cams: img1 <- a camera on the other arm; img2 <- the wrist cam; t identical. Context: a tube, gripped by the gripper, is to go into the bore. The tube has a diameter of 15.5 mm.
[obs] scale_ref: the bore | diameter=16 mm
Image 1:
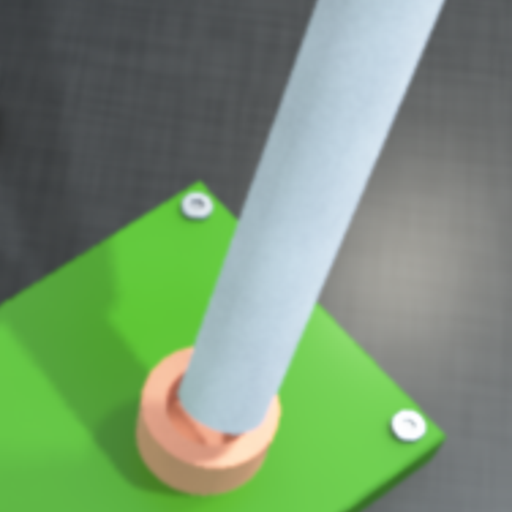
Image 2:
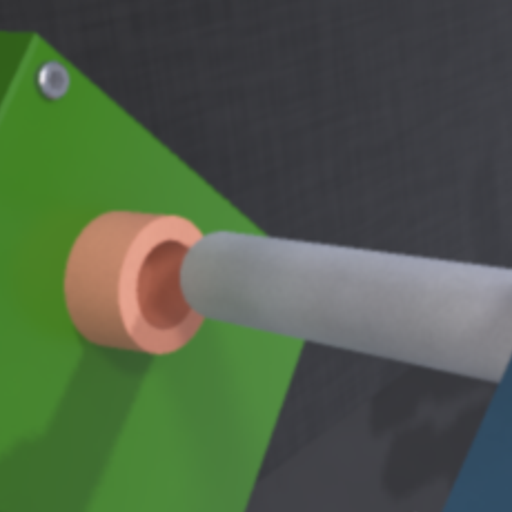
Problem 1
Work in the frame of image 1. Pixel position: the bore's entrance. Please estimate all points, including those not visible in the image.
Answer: (210, 405)

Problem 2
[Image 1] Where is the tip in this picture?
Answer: (222, 402)

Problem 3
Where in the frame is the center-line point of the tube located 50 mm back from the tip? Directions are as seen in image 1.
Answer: (321, 149)

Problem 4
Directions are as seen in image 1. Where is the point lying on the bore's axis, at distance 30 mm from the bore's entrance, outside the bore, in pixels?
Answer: (236, 315)

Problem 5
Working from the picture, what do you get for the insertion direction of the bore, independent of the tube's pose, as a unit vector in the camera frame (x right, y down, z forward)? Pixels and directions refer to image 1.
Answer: [-0.02, 0.42, 0.91]

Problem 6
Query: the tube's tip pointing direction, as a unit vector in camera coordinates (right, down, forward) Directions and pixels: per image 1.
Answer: [-0.20, 0.70, 0.69]

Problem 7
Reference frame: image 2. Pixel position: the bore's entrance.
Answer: (168, 284)

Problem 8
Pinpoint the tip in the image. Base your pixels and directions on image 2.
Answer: (221, 275)

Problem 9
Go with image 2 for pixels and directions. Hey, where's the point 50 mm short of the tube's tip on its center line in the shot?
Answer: (390, 305)

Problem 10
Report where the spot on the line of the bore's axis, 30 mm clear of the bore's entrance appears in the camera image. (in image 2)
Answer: (311, 302)

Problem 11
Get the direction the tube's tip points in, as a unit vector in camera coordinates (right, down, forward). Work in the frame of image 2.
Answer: [-0.71, -0.09, 0.70]

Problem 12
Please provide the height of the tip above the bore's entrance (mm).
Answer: 8.7 mm

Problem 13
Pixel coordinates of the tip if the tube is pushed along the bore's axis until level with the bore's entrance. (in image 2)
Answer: (181, 271)

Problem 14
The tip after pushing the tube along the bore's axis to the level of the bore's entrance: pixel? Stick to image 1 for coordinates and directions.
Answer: (215, 425)

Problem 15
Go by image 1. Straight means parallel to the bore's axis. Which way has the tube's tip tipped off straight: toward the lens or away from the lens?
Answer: Toward the lens, by 22°.

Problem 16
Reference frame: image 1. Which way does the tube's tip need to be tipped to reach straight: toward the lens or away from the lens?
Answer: Away from the lens, by 22°.

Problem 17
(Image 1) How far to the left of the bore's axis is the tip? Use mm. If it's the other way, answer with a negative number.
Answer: -1.8

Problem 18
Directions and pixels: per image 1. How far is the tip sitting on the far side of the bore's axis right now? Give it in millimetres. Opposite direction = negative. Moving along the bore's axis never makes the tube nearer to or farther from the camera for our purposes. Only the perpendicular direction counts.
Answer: -3.6

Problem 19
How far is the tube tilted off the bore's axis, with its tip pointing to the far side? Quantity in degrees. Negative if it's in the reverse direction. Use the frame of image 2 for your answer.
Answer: 22

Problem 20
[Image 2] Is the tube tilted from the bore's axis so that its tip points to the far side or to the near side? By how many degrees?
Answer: far side, 22 degrees
